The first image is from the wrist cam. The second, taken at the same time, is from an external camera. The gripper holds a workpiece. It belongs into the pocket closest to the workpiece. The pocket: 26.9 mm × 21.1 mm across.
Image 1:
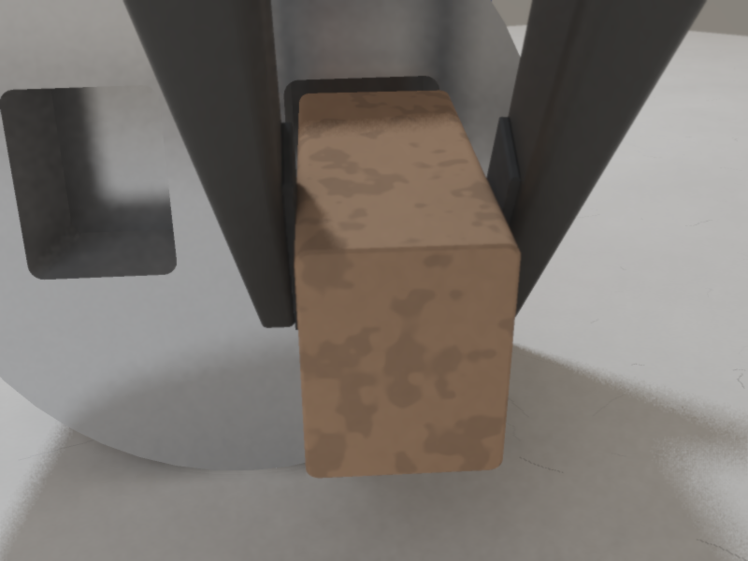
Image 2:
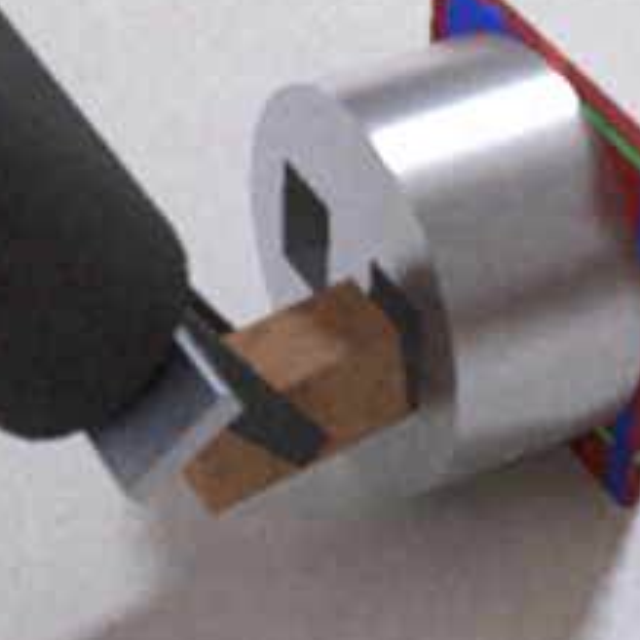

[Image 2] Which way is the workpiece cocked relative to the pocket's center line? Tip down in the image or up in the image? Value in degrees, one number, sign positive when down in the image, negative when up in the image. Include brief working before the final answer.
Tip at [380, 346]
20 mm back along its center line: [292, 389]
If it were straight, that would be at [291, 377]
The difference has a component of 11.9 px down in the image
At about 5.12 px/mm, that's 11.9 / 5.12 = 2.3 mm
Its back end leans asin(2.3 / 20) = 7° that way, so its tip points up in the image
Final answer: -7

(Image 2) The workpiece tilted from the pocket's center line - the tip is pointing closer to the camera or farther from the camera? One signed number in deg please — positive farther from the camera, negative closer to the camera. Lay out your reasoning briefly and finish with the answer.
Tip at [380, 346]
20 mm back along its center line: [292, 389]
If it were straight, that would be at [291, 377]
The difference has a component of 3.6 px farther from the camera
At about 1.82 px/mm, that's 3.6 / 1.82 = 2.0 mm
Its back end leans asin(2.0 / 20) = 6° that way, so its tip points closer to the camera
Final answer: -6

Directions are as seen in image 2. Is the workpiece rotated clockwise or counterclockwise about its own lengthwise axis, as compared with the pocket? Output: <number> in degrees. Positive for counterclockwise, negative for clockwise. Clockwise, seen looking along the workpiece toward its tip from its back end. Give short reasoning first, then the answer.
Across its tip, its midline runs from [356, 318] to [405, 376]
Matched to the pocket, that would run from [356, 318] to [405, 375]
So it's rolled about 1° clockwise
Final answer: -1

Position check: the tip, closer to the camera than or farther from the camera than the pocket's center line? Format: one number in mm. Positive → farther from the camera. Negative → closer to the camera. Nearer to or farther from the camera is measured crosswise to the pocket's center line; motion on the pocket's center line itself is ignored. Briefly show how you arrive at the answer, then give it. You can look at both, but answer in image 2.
Image 2: tip at [380, 346], pocket at [393, 337]
Image 1: tip at [375, 182], pocket at [364, 175]
Let g be the gap along the axis, d the offset away from image 2's camera, and s the offset downward in image 2
s ≈ 1.0 mm
In image 2 it looks 3.1 mm out along the axis: 0.92 g + 0.4 d = 3.1
In image 1 it looks 1.3 mm across the axis (right is positive): -0.78 d + 0.62 s = 1.3
Solving: g = 3.7 mm, d = -0.9 mm
Final answer: -0.9

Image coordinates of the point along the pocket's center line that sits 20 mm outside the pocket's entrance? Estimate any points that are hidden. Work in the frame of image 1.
[370, 215]

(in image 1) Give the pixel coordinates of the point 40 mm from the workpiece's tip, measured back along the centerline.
[402, 344]

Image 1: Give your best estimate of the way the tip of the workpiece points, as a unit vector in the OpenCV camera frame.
[-0.06, -0.49, 0.87]

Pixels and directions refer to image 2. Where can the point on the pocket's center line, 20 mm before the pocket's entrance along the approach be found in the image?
[305, 367]

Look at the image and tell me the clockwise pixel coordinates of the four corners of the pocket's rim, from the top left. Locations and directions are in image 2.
[370, 255], [423, 316], [416, 418], [365, 356]

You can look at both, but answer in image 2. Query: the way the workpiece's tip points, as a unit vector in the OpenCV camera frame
[0.84, -0.38, 0.37]

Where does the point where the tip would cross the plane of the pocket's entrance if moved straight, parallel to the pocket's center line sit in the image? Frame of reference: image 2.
[396, 341]

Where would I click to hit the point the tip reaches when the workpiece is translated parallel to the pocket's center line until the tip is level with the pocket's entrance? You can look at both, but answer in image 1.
[373, 175]

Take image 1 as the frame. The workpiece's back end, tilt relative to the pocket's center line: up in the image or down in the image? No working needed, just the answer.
down

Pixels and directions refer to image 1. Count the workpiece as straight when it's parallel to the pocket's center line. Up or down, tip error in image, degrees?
Up 9°

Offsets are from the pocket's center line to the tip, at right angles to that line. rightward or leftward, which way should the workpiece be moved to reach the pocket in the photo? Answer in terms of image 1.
leftward

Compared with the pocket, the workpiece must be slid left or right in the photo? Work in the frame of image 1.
Left
